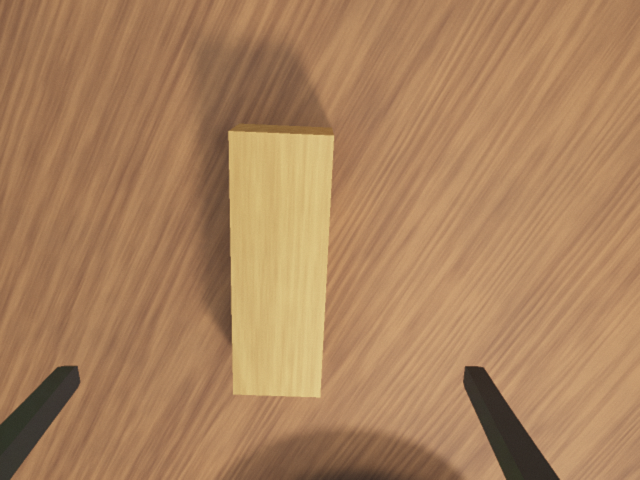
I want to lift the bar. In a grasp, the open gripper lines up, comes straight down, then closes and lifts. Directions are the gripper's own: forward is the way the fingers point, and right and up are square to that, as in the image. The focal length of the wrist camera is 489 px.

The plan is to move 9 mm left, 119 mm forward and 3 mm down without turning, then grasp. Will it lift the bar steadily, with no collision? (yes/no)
yes
